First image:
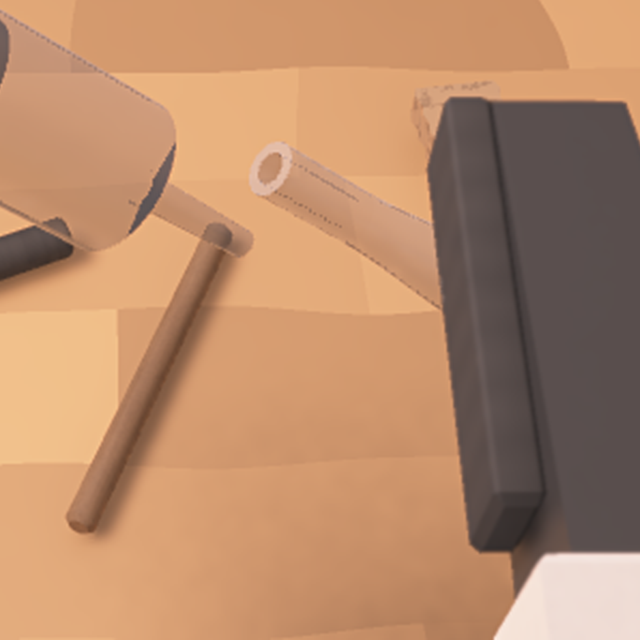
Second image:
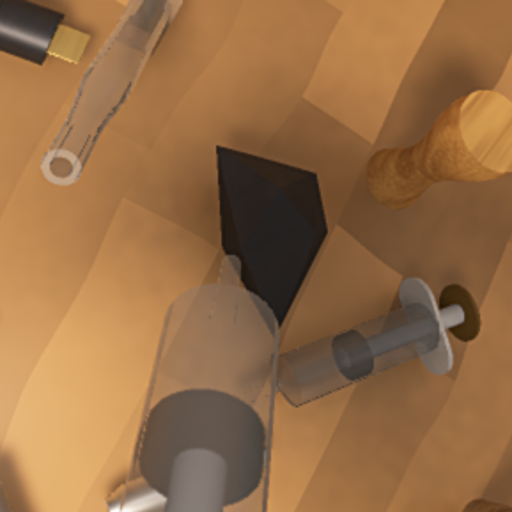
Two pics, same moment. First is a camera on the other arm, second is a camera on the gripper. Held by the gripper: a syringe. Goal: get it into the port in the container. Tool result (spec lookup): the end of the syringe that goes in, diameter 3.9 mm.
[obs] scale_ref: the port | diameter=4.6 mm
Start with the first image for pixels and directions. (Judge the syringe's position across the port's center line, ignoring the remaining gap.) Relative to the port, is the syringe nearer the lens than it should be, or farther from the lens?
Nearer
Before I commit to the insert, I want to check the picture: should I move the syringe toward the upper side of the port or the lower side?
Move it toward the upper side in the picture.
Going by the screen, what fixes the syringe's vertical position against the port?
Bring it higher
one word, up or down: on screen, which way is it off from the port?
down
